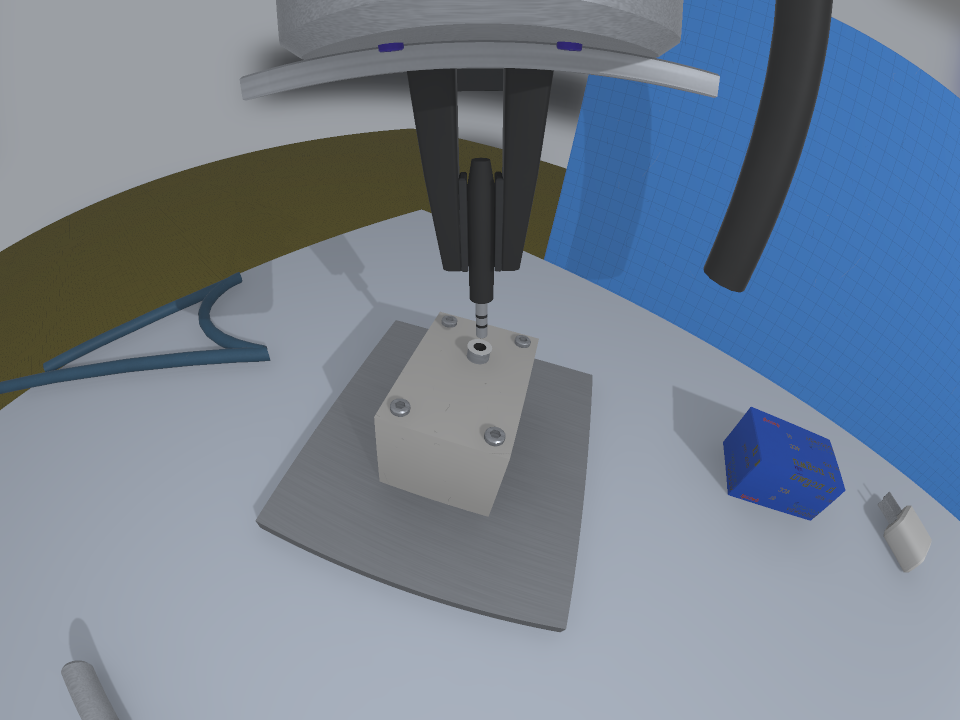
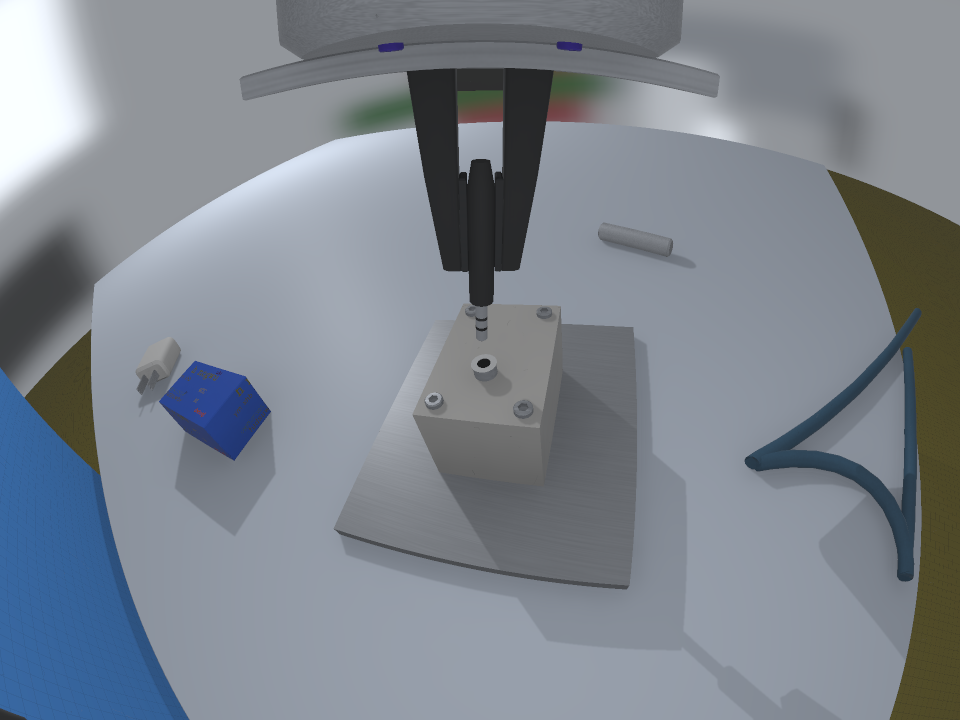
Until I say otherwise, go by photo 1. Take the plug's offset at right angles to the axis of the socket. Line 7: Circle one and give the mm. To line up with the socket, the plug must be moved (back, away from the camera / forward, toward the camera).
Back, away from the camera, 3.5 mm
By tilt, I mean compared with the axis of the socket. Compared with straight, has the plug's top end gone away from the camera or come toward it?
Toward
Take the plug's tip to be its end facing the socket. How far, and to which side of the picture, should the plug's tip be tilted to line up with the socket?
8.7° to the left
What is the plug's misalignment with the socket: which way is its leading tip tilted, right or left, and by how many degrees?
Right, 8.7 degrees
